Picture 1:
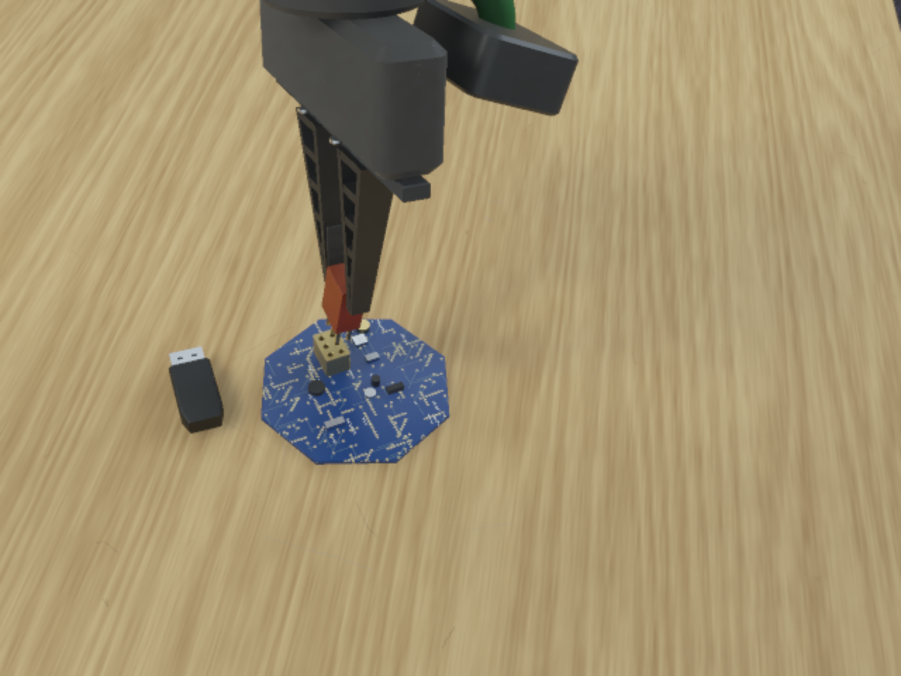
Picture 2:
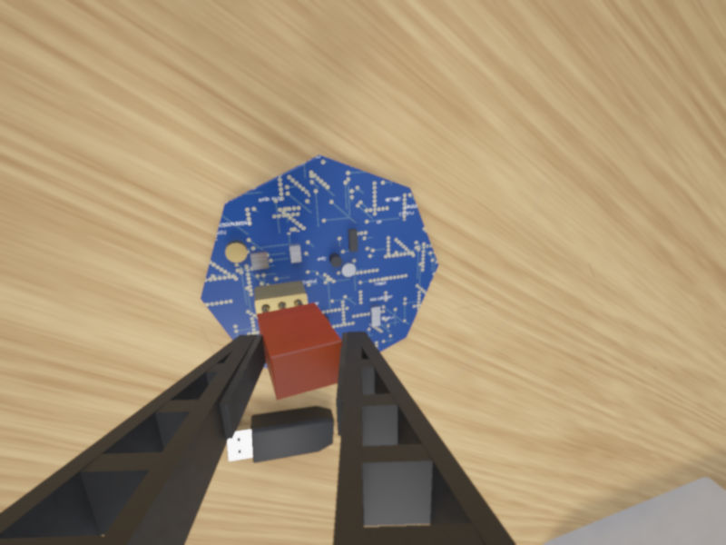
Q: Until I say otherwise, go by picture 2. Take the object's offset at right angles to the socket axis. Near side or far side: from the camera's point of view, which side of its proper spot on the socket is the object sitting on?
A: Near side
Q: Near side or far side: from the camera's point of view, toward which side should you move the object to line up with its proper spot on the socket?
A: Far side
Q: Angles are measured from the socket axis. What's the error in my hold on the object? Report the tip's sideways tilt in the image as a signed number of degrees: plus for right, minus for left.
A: -5.8°
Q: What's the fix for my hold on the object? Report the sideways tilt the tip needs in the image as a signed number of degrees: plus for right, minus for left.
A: 5.8°
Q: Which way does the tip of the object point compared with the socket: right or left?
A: Left
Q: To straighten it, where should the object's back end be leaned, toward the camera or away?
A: It should be leaned away from the camera.
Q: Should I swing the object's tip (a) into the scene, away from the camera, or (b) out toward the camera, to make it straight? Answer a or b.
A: b
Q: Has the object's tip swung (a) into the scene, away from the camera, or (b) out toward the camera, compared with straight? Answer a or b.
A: a
